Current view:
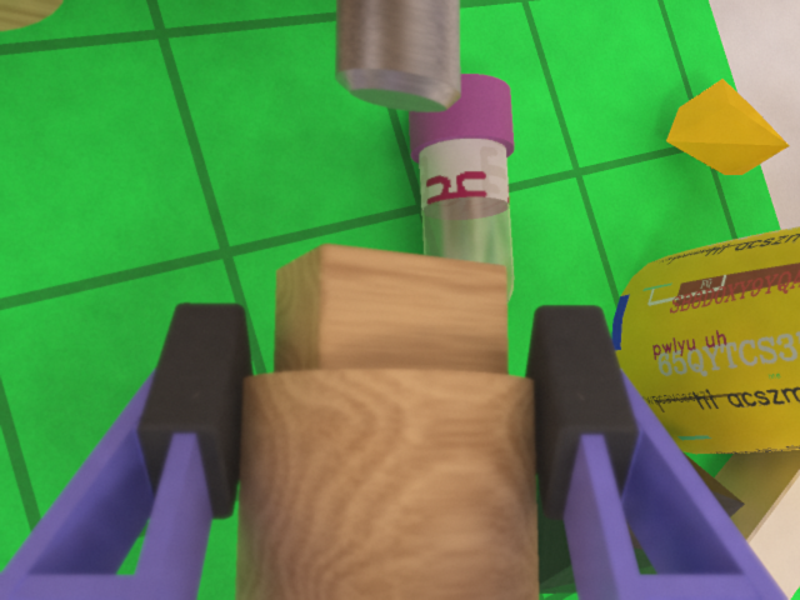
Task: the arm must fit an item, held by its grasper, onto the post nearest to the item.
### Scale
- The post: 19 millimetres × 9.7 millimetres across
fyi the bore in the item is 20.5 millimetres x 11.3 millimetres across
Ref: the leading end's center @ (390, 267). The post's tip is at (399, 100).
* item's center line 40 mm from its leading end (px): (388, 568)
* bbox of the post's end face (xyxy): [349, 88, 447, 112]
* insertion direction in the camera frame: [0.00, -0.98, 0.18]
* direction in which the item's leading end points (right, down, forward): [0.00, -0.98, 0.18]

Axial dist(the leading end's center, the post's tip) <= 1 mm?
no
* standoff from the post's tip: 23 mm
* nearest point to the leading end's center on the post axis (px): (398, 263)
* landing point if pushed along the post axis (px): (391, 107)

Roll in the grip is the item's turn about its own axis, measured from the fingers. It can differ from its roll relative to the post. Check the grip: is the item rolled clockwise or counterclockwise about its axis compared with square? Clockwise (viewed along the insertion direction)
clockwise

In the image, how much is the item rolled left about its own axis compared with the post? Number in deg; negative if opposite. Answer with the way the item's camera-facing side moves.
-2

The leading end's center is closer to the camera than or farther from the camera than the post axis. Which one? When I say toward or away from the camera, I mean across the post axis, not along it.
farther

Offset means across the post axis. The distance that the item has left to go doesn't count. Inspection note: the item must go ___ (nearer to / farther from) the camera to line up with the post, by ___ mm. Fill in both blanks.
Nearer to, 3 mm

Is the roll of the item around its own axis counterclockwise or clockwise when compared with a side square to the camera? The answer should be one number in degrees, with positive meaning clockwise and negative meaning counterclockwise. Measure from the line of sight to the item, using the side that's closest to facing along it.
26
